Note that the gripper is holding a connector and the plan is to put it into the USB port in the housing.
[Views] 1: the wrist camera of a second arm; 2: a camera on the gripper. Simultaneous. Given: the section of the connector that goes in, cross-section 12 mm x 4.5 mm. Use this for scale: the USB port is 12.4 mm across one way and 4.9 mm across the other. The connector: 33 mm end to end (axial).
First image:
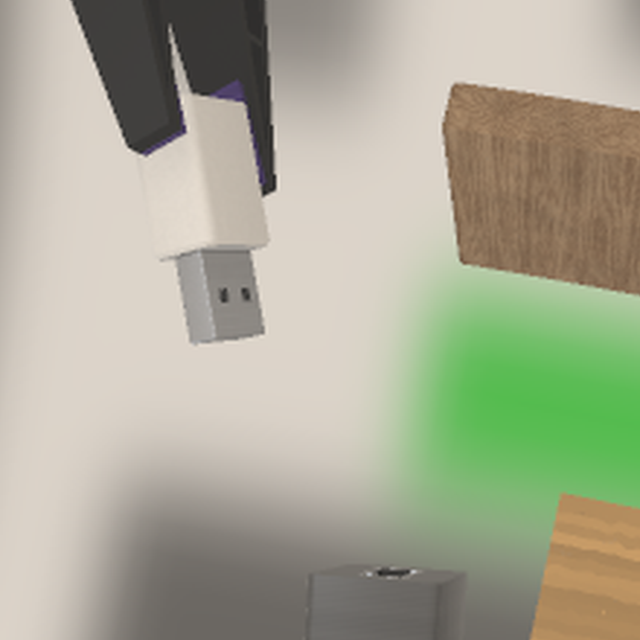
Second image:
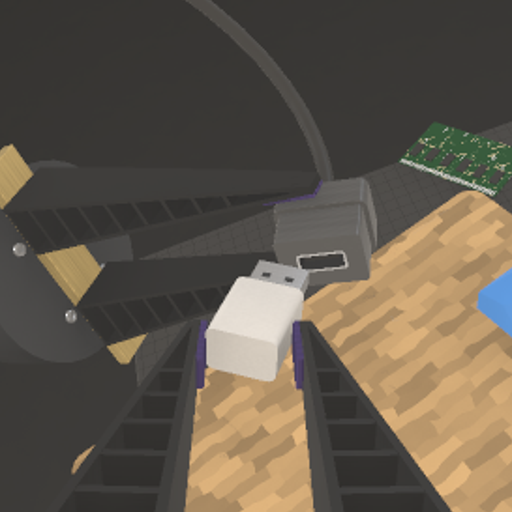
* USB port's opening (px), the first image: (391, 572)
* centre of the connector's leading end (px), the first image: (228, 339)
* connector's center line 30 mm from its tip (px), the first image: (191, 126)
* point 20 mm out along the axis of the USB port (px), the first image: (400, 421)
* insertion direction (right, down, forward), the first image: [-0.05, 0.99, 0.13]
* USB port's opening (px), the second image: (322, 261)
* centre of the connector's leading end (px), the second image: (283, 272)
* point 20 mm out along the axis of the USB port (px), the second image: (316, 312)
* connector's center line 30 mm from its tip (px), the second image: (244, 348)
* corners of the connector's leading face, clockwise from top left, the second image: (259, 259), (309, 269), (308, 285), (258, 275)
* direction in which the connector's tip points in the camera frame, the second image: [0.30, -0.53, 0.79]
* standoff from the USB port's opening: 30.2 mm
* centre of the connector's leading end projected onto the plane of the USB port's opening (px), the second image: (296, 194)
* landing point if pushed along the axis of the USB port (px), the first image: (217, 561)
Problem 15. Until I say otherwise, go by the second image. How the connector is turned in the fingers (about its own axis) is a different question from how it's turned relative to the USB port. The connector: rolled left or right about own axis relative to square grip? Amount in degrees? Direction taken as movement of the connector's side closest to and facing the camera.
right, 3°
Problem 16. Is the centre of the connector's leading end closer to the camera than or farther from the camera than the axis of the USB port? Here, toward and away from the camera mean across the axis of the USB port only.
closer
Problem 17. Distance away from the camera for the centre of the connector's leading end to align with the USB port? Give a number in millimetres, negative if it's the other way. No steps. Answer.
22.0
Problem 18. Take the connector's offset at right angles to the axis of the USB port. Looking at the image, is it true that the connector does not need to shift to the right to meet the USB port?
No
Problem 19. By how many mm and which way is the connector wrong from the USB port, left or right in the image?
9.2 mm left
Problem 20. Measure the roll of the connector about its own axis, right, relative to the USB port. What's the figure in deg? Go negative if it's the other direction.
16
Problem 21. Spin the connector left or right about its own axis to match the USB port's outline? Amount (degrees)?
left, 16°
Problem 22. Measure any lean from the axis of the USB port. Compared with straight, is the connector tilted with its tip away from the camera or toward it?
It's tilted with its tip away from the camera.
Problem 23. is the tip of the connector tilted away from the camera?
yes
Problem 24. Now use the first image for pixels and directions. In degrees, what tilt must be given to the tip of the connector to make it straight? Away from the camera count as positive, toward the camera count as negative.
-4°
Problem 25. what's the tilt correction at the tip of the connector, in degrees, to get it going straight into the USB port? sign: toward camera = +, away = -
+4°
